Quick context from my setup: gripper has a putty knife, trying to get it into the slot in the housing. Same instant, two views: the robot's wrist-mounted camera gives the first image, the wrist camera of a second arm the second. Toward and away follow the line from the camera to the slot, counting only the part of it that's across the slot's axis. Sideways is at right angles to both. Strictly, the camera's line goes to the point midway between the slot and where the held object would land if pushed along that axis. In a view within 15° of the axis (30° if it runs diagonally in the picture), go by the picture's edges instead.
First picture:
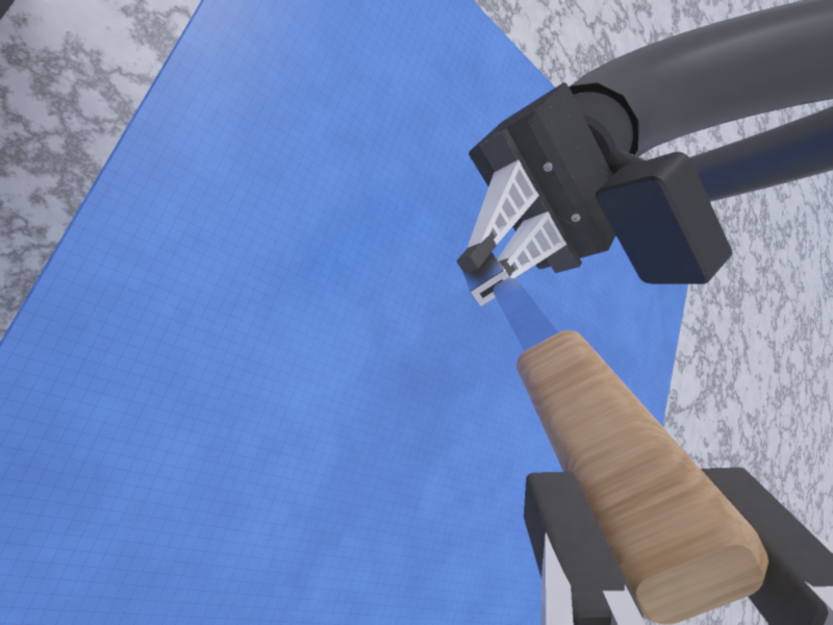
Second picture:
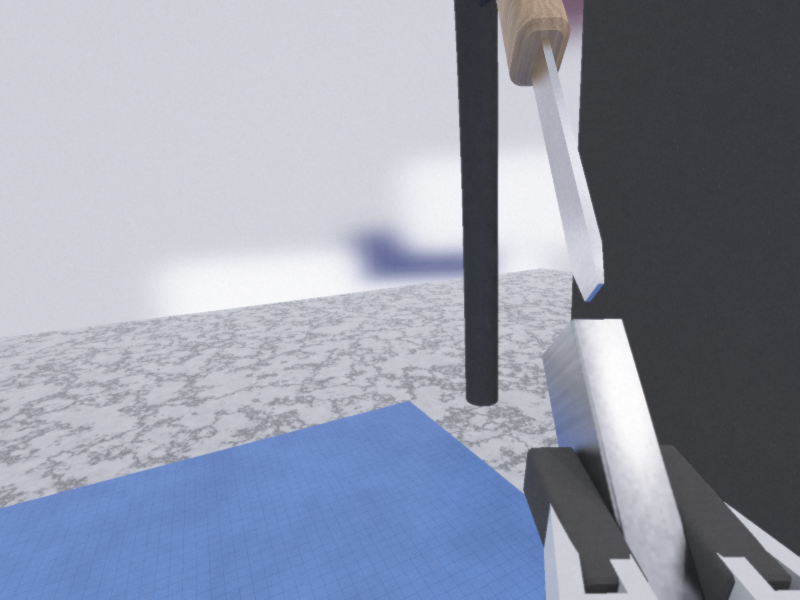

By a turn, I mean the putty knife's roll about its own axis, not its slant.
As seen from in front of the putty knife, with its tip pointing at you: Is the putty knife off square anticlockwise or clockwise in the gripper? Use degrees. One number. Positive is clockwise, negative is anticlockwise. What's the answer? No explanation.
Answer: 30
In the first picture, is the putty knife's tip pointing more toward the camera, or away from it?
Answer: Away
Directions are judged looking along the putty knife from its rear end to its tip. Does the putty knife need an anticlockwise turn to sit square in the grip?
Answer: No
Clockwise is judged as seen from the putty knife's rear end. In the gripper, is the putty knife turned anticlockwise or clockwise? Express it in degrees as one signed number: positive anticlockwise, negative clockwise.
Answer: 30
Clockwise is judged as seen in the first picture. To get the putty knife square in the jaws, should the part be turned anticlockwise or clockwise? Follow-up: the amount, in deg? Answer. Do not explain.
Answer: 30 deg clockwise
